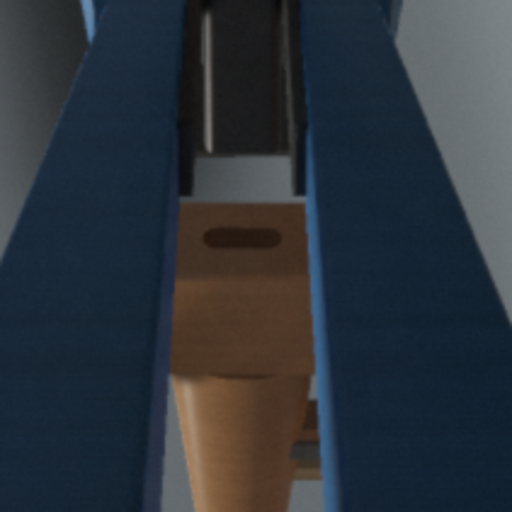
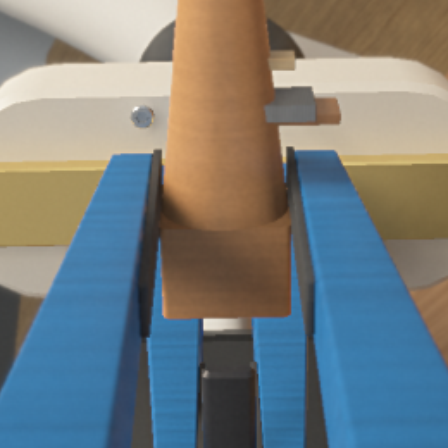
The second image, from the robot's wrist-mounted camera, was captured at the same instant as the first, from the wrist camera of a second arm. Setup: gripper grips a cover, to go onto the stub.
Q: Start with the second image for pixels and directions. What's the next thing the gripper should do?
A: It's lined up and straight, so guide it straight on.
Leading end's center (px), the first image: [242, 238]
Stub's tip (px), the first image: [242, 149]
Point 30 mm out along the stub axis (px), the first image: [242, 405]
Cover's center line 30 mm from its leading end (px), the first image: [241, 478]
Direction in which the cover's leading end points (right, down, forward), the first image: [0.00, -0.87, -0.48]
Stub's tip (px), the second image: [228, 368]
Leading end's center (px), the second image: [226, 296]
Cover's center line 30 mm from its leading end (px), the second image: [221, 46]
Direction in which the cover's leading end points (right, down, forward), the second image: [0.03, 0.93, 0.36]
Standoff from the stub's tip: 10 mm
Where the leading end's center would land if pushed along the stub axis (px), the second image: [228, 369]
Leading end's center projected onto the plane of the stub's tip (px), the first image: [242, 148]
